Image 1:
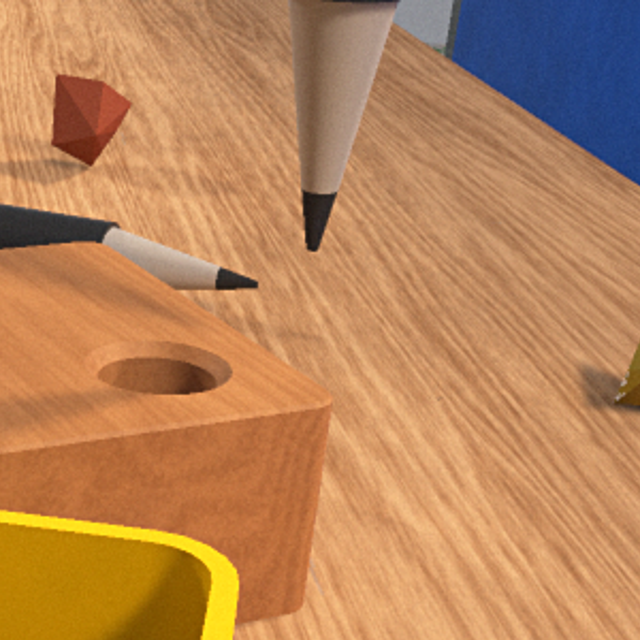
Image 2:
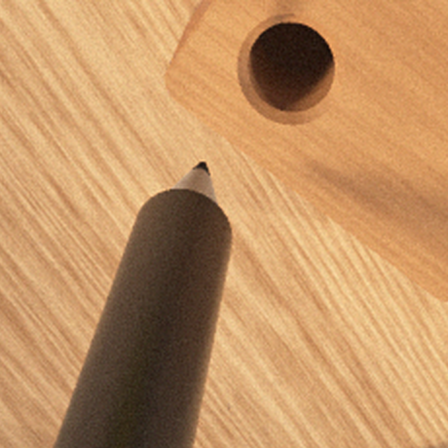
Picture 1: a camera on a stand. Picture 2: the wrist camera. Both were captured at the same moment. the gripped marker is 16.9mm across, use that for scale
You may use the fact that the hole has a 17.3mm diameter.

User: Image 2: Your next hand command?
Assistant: Move the gripped marker 12.2 mm to the right and 16.9 mm toward the viewer. Then push it straight in.
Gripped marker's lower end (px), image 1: [312, 249]
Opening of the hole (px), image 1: [158, 366]
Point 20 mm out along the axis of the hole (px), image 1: [170, 231]
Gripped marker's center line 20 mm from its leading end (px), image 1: [329, 106]
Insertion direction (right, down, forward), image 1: [-0.03, 0.89, 0.46]
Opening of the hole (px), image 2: [290, 70]
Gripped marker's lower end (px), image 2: [202, 165]
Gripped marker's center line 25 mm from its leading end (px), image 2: [189, 215]
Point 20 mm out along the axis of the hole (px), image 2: [285, 102]
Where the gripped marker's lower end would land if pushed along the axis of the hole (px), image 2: [211, 135]
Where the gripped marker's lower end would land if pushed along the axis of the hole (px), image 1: [297, 363]

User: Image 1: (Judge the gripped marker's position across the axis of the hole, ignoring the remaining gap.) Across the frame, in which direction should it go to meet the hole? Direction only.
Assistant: left

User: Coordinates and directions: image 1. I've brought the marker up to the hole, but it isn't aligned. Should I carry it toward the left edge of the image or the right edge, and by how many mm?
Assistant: The left edge, 19.8 mm
